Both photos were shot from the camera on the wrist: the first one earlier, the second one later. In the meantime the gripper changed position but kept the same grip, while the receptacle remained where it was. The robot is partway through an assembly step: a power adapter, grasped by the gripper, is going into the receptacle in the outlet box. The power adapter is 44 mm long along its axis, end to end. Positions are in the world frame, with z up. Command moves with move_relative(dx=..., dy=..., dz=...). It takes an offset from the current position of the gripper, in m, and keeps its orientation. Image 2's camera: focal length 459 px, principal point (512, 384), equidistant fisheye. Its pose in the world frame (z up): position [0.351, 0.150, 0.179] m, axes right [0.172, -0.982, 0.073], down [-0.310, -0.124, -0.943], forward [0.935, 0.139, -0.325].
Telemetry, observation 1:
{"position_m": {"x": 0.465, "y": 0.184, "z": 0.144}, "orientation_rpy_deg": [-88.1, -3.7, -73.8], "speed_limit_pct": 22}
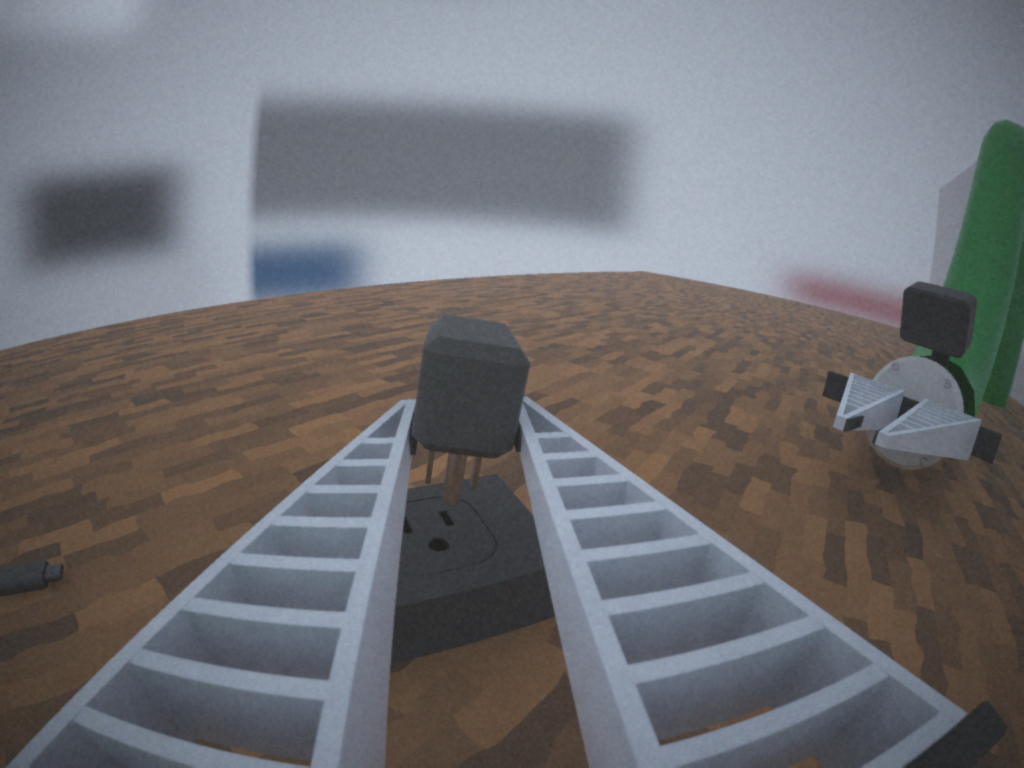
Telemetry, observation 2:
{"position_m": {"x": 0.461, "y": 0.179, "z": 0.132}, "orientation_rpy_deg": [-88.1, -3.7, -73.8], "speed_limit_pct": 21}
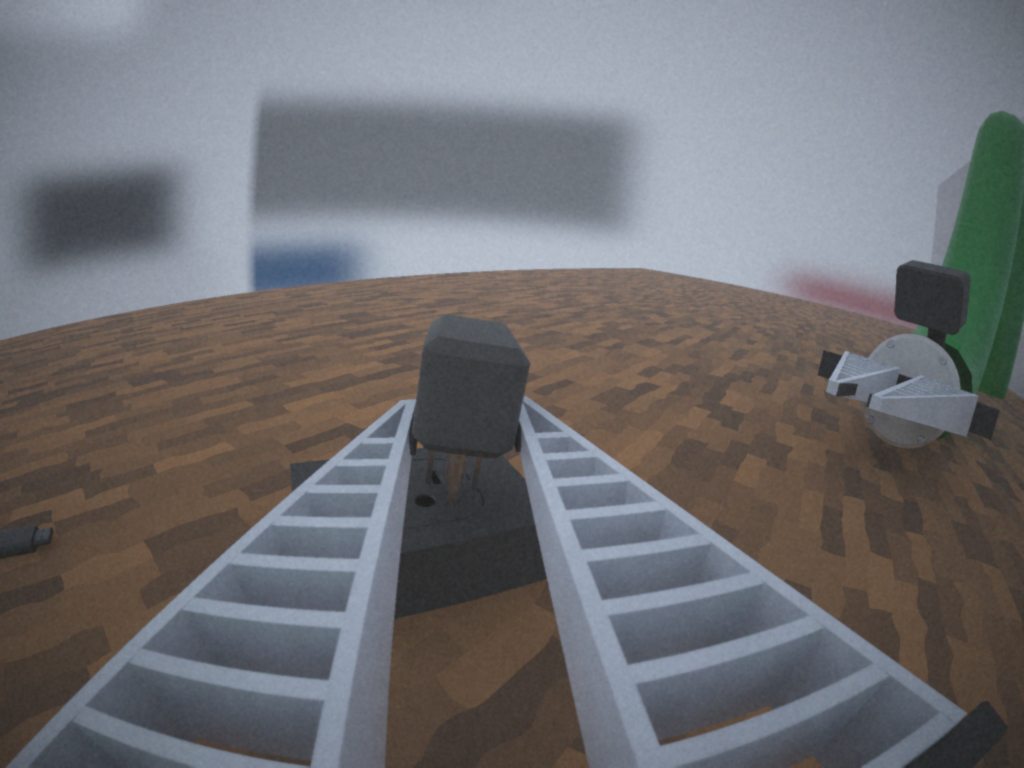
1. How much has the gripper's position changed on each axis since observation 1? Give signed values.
{"x": -0.004, "y": -0.005, "z": -0.012}
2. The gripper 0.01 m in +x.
move_relative(dx=0.010, dy=0.000, dz=0.000)
